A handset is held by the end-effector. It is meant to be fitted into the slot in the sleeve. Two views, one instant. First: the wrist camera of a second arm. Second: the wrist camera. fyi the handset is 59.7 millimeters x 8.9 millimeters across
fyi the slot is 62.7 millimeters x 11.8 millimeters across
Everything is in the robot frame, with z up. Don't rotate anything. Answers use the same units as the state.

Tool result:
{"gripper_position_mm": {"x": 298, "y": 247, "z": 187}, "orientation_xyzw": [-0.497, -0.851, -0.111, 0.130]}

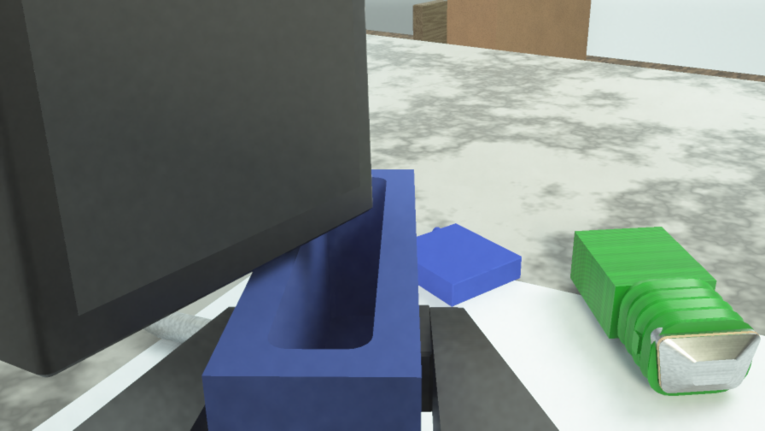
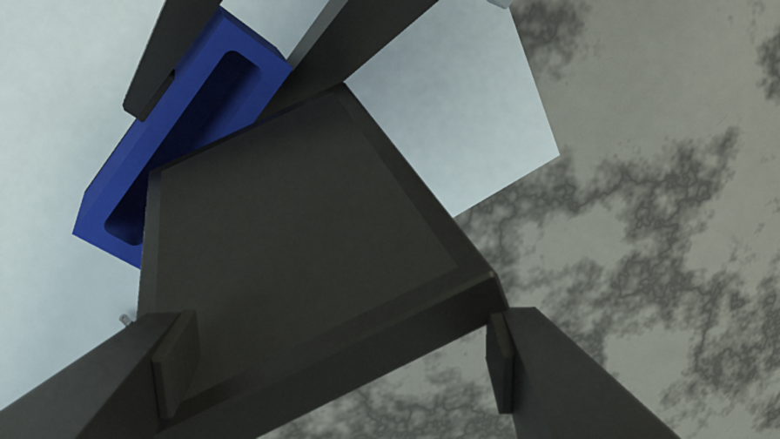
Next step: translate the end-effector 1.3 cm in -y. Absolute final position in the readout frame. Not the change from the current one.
{"x": 298, "y": 234, "z": 187}
